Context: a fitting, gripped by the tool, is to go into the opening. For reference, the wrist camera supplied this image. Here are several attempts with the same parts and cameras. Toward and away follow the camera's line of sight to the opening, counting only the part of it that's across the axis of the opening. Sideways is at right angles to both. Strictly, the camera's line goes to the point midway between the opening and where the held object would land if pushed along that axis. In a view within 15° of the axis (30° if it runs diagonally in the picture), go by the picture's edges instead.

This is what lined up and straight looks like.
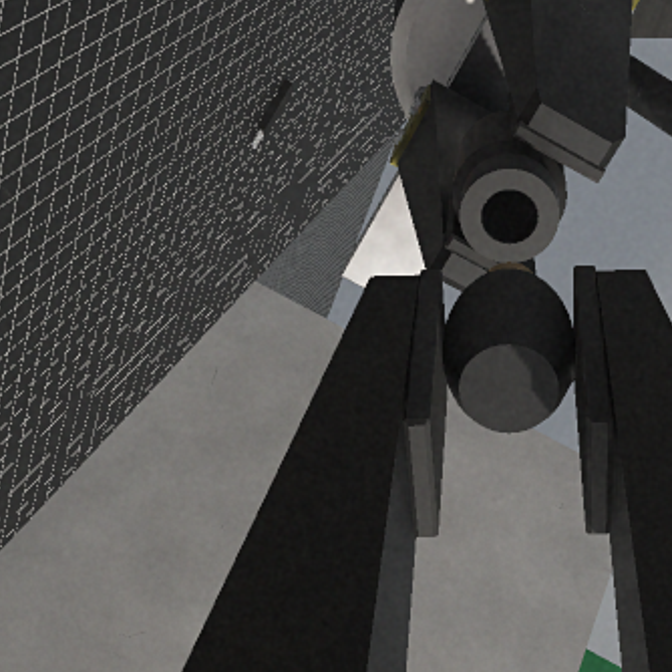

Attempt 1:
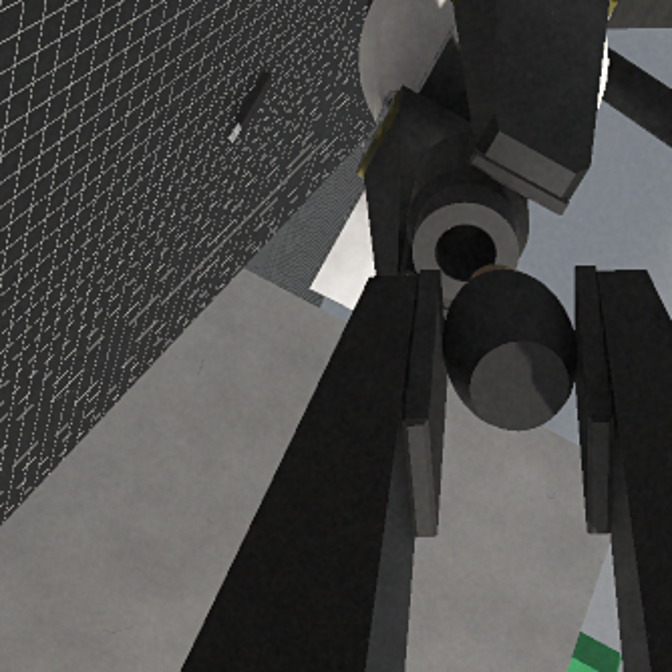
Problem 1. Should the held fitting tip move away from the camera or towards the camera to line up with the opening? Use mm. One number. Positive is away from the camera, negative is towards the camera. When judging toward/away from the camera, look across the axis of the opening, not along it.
+0.6
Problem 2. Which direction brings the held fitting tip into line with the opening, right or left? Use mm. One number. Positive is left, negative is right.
+4.1
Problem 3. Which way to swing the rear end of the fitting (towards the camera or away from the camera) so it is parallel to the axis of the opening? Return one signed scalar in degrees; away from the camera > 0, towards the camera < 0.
+3

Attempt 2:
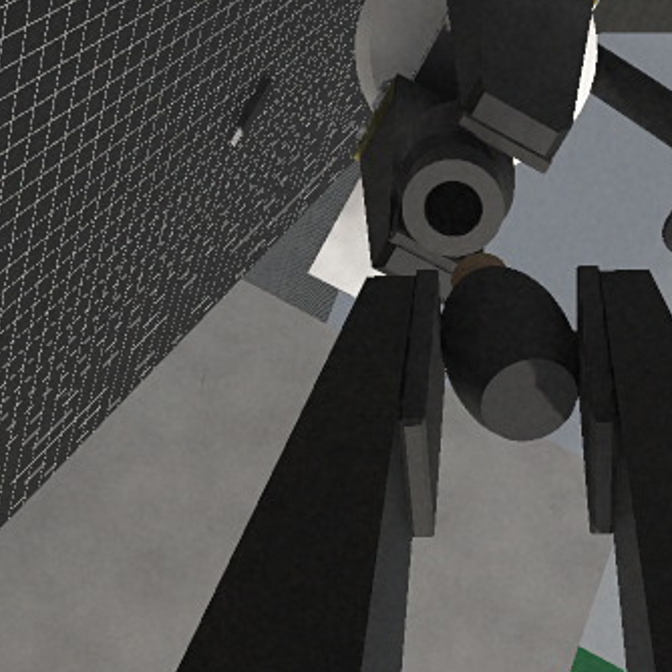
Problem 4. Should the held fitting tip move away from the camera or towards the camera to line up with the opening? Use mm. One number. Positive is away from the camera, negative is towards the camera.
-0.7
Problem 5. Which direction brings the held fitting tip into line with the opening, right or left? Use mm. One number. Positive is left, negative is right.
+4.3
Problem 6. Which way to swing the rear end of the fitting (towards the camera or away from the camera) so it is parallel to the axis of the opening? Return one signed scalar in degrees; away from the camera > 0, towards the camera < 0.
-5

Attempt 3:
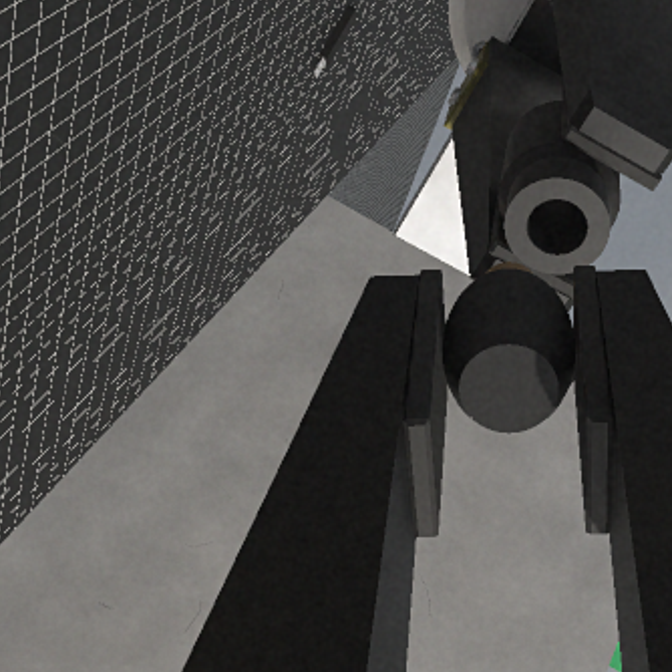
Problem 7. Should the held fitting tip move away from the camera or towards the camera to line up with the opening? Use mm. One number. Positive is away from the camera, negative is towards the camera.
-1.3
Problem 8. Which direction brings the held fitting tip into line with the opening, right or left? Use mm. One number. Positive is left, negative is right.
-5.4
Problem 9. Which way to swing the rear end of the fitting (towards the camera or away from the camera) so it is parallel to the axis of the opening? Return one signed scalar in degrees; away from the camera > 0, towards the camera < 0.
+5

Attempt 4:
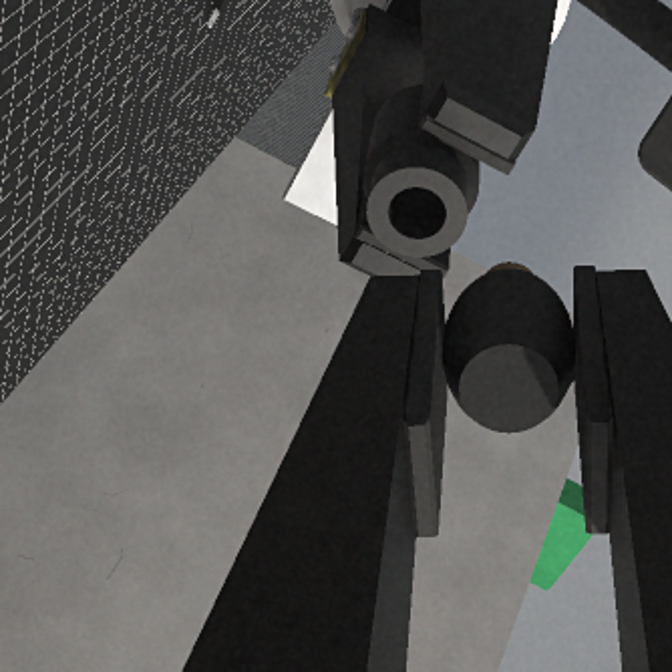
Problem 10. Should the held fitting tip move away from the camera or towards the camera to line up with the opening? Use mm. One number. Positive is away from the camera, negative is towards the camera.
+3.1
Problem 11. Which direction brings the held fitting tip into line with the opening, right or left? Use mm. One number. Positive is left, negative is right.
+13.0
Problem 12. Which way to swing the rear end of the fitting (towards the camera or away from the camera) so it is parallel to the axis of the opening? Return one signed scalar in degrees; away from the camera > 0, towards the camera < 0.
+8

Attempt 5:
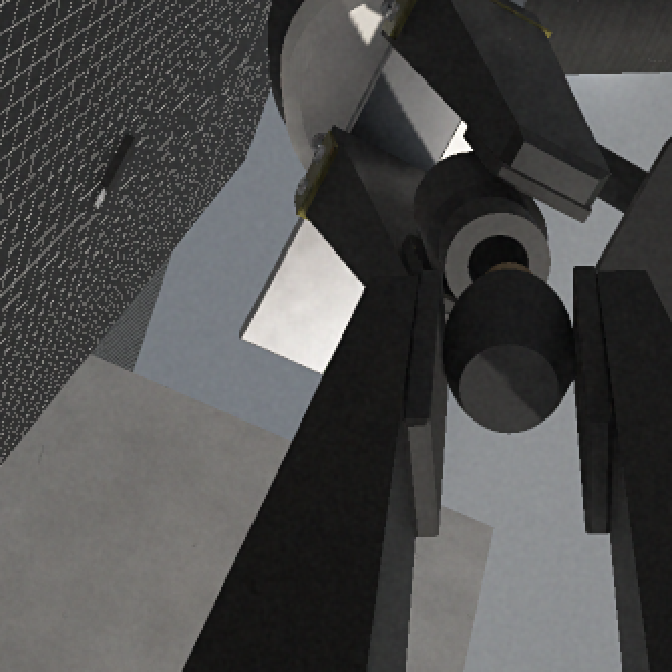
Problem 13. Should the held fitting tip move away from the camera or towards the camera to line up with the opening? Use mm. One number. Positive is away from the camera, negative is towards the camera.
+1.3
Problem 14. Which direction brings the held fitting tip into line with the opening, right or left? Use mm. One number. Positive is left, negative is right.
0.0

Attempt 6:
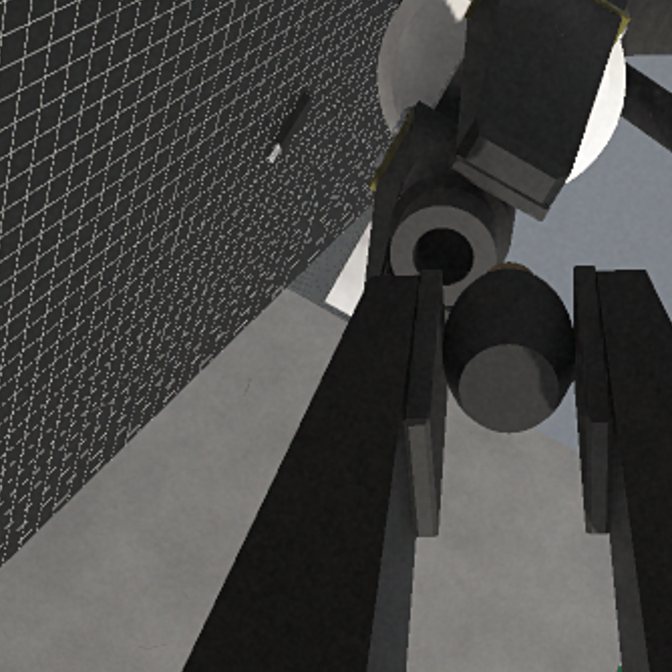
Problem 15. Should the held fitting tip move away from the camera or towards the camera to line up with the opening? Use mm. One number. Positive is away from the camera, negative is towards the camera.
+2.6
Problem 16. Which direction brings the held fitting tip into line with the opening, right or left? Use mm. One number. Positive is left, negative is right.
+9.3

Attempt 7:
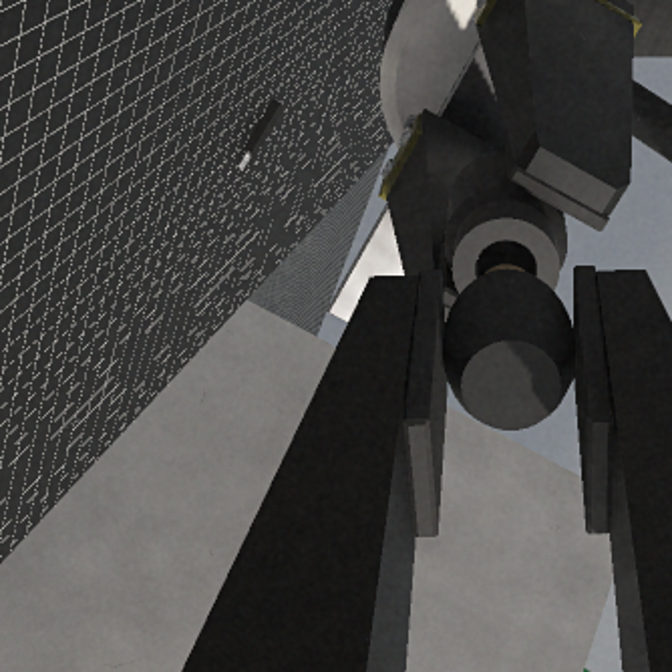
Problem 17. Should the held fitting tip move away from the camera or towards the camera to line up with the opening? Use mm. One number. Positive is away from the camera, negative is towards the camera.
+1.5
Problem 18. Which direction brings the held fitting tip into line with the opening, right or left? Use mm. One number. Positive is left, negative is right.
0.0
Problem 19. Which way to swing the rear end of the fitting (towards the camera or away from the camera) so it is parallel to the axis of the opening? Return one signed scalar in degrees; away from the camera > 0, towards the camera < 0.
+1
